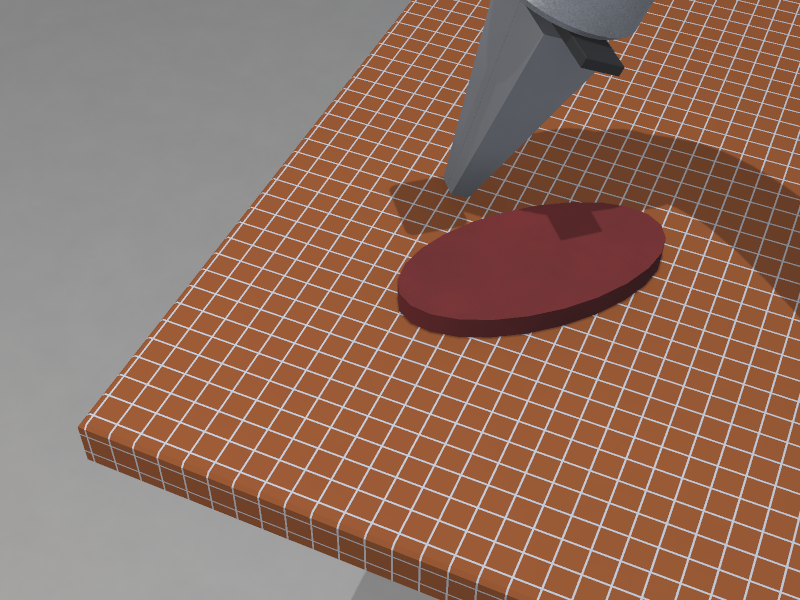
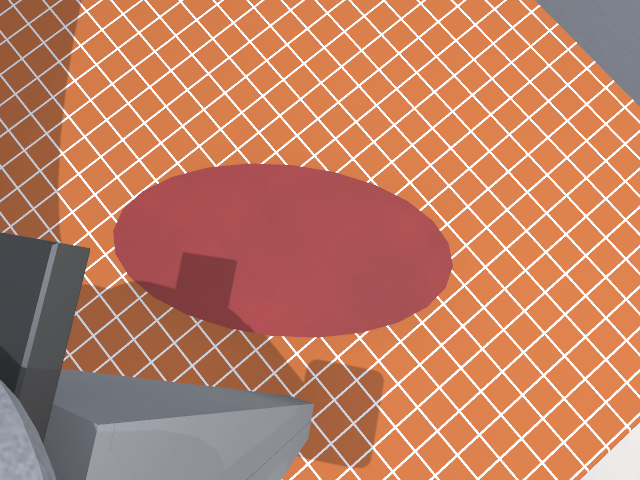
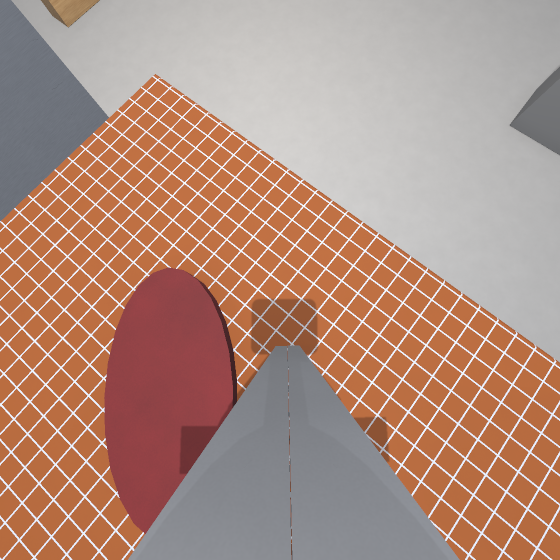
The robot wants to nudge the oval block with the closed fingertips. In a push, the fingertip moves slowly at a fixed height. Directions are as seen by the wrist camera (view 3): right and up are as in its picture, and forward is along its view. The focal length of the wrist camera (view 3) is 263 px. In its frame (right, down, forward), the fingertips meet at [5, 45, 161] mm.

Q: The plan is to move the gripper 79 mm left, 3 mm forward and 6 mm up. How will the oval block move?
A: It slides, and turns counterclockwise by about 35° (seen from above).

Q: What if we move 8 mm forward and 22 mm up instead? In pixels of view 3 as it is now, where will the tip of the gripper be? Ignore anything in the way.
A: [287, 315]
